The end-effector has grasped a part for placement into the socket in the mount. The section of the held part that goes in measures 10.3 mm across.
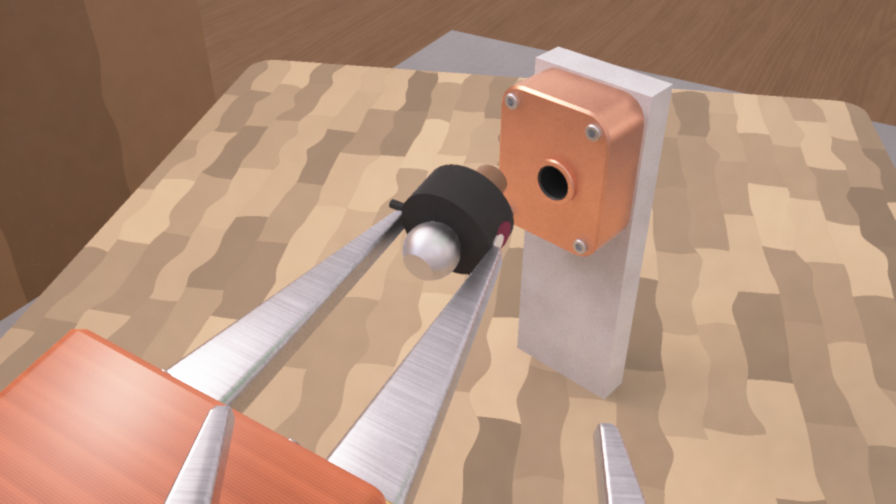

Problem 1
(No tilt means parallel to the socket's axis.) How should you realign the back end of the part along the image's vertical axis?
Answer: Tilt it up
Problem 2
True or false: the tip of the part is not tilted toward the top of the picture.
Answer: False
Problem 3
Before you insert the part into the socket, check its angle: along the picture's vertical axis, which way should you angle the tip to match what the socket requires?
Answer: Down
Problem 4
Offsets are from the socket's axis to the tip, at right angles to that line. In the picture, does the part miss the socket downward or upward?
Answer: It misses upward in the picture.
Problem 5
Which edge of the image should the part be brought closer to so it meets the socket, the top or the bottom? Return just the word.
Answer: bottom
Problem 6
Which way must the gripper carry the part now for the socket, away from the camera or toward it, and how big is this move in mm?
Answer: Away from the camera, 8.8 mm.
